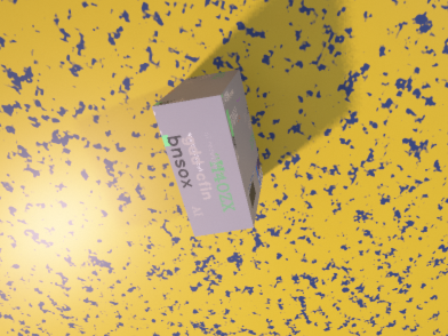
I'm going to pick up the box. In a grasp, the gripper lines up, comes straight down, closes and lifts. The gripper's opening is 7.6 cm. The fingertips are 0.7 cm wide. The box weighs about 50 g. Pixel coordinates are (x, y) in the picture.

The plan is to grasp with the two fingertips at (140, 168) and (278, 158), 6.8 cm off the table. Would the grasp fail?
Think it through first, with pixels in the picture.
Way in: clear.
The fingers overlap it by 1.2 cm from their tips.
Width at the pads: 3.4 cm
Once gripped, the pads press on it about 5° from head-on.
Weight: about 50 g
Center of mass: (218, 148), 0.2 cm horizontally from the middle of where it's gripped
The pads can hold that.
Answer: No.
